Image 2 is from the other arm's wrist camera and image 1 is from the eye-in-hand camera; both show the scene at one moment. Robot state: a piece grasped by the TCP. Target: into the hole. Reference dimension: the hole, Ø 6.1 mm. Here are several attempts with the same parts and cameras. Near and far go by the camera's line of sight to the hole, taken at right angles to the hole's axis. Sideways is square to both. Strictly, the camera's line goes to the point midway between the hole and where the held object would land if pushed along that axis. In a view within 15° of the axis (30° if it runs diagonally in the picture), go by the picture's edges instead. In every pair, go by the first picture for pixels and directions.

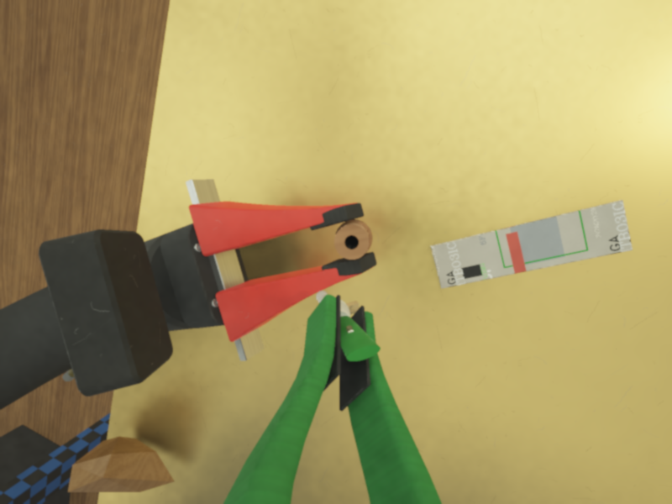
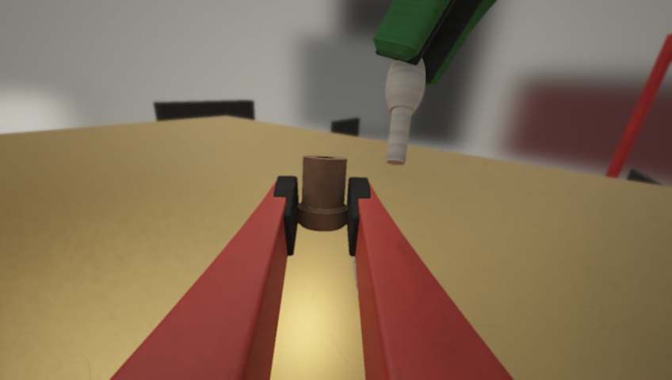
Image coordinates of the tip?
(322, 296)

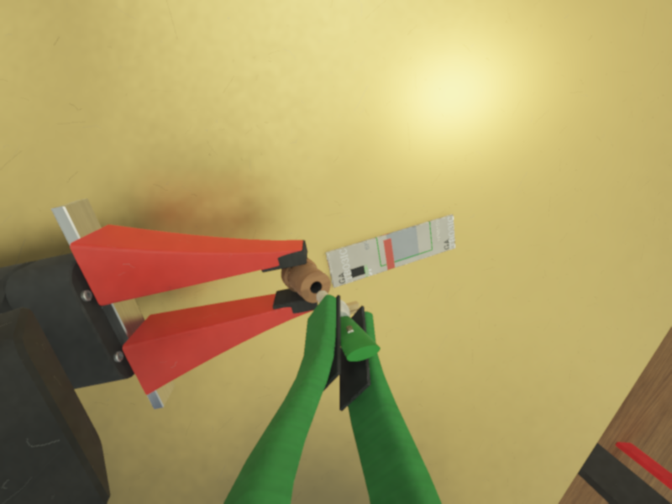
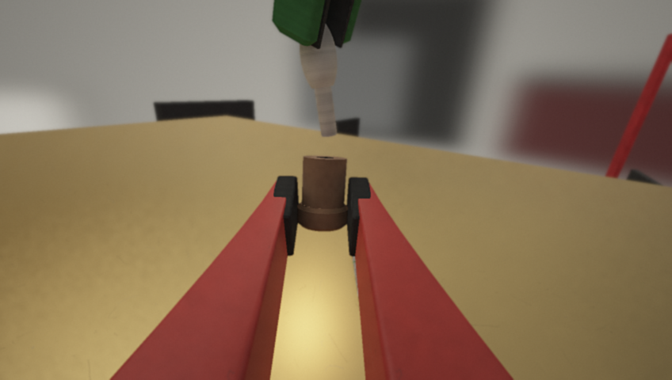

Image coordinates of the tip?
(322, 296)

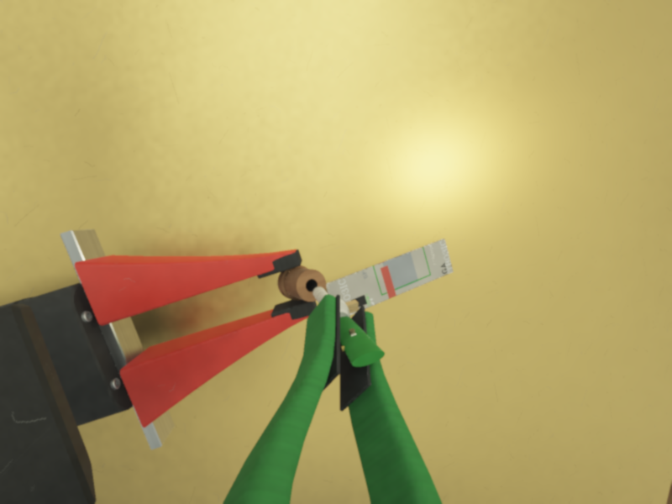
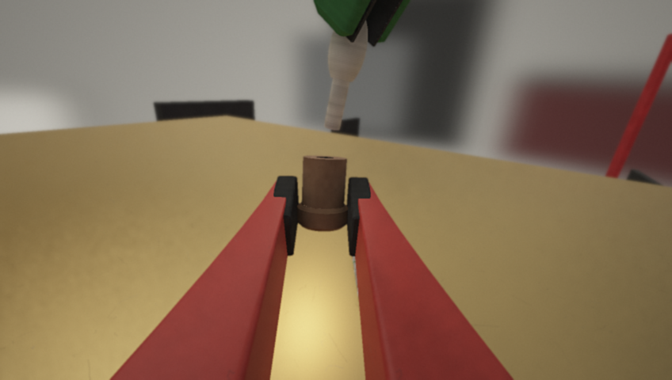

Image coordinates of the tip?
(318, 292)

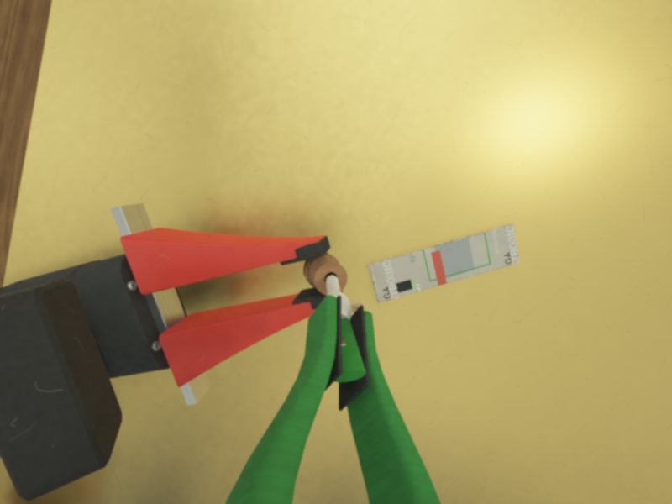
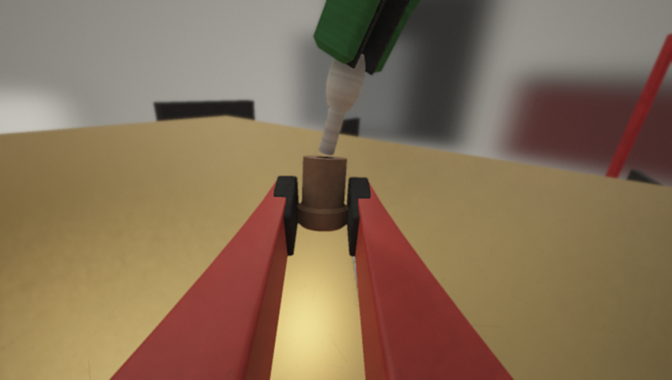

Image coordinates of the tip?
(331, 280)
